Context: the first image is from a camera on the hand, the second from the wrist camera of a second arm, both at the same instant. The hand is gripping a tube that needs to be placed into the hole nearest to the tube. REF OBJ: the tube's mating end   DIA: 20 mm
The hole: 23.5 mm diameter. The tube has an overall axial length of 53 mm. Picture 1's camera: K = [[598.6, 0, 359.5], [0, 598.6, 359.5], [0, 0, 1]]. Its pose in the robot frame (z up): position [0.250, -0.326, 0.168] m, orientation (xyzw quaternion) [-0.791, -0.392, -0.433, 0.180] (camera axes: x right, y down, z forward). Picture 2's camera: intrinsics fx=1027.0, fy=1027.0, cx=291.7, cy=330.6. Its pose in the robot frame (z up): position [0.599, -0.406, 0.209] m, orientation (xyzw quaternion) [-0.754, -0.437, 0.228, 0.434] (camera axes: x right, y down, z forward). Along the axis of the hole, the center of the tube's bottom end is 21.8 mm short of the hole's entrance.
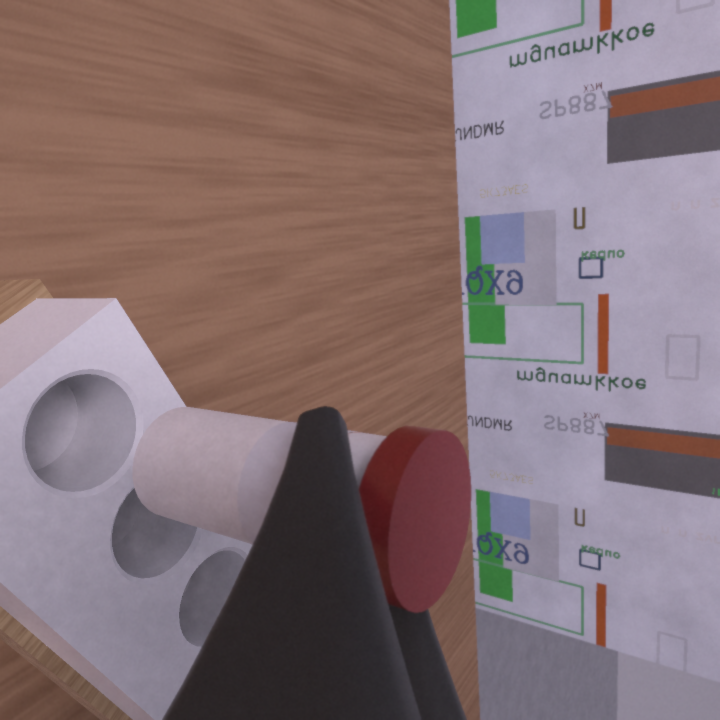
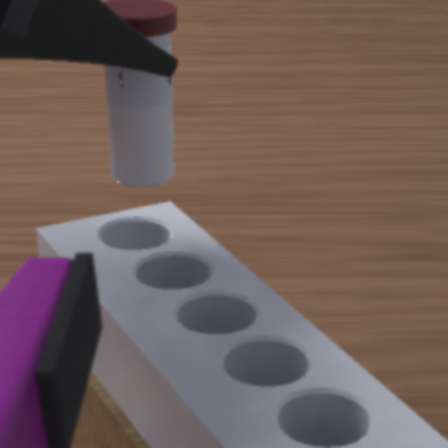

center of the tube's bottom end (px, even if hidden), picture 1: (176, 460)
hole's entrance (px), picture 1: (88, 433)
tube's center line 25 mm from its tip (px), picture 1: (278, 483)
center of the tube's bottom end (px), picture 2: (142, 176)
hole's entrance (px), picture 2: (135, 232)
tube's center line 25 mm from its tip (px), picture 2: (139, 100)
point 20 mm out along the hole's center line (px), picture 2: (132, 177)
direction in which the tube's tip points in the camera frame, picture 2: [-0.04, 0.85, 0.52]
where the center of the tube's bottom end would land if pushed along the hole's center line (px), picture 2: (145, 237)
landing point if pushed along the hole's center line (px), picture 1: (106, 444)
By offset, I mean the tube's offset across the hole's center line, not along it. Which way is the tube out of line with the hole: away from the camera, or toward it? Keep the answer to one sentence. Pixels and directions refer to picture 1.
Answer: It is out of line away from the camera.
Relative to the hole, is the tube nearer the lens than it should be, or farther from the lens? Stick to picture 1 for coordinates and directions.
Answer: Farther
